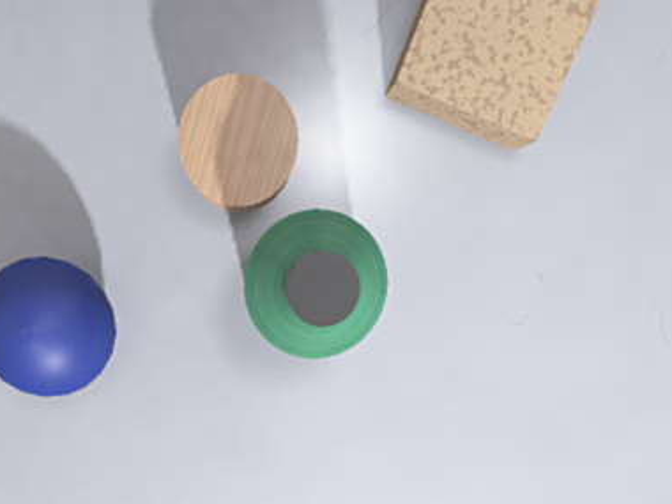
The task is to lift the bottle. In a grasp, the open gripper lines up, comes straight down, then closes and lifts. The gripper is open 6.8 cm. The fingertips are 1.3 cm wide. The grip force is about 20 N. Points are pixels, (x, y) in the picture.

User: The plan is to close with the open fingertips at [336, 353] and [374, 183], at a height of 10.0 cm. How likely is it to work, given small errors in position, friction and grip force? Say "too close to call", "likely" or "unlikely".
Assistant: too close to call
